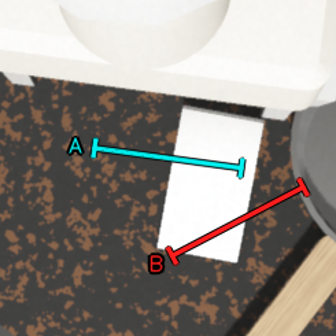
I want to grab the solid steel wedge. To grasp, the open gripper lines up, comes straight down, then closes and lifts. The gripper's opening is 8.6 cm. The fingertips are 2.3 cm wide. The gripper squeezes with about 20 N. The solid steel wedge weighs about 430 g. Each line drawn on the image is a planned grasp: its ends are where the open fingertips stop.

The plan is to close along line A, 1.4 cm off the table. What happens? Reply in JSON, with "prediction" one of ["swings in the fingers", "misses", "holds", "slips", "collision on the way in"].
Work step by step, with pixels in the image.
Open fingertips: [94, 148] and [241, 168]
Way in: a finger hits the solid steel wedge at [258, 148].
Answer: {"prediction": "collision on the way in"}
